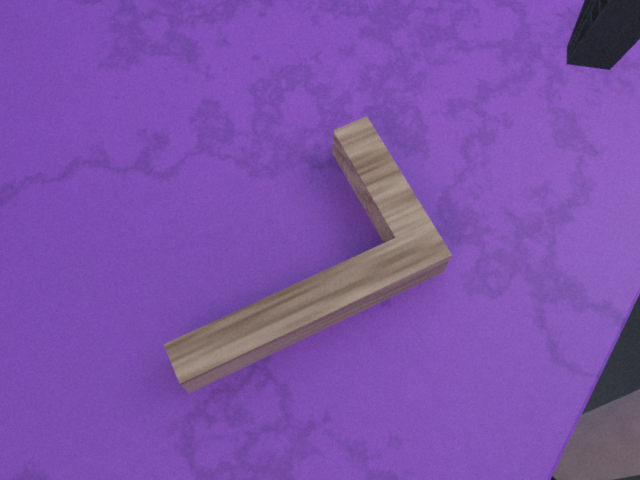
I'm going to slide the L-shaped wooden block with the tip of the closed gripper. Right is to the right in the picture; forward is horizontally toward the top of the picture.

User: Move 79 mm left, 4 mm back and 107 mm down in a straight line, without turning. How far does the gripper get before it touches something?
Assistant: About 118 mm
